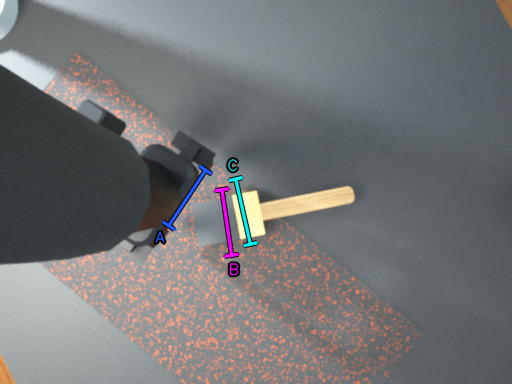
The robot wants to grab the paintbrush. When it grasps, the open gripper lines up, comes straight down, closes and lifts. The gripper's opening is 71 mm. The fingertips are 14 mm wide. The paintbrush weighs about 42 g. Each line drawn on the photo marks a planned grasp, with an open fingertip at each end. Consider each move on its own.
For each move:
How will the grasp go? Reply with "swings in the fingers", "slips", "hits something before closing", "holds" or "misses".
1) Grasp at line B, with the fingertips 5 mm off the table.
holds
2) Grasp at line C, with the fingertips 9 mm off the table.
holds
